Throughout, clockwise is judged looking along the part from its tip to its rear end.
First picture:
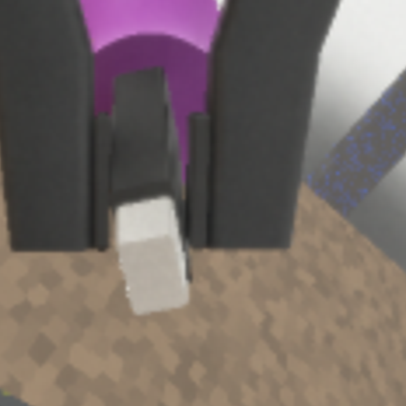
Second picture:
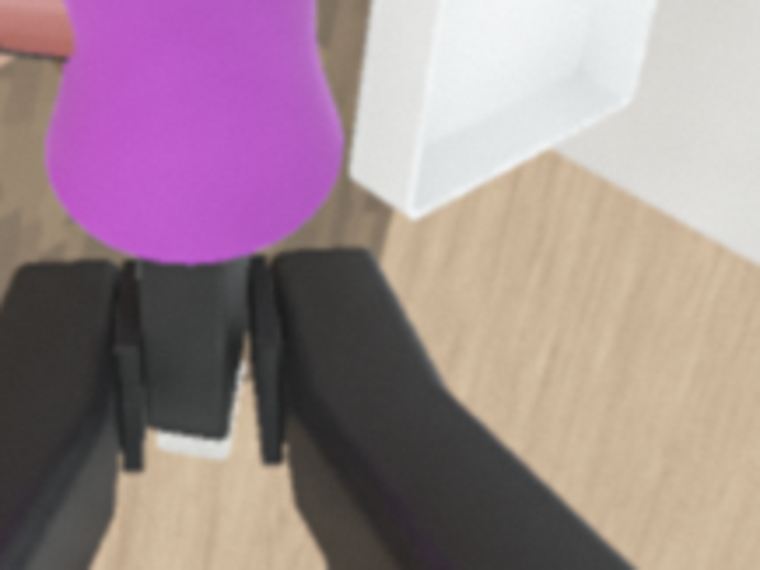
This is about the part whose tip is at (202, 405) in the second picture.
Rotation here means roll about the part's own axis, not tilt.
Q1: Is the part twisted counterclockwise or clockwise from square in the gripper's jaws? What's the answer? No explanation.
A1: counterclockwise
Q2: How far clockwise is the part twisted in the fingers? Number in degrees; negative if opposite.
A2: -13
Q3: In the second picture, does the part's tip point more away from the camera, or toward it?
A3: away
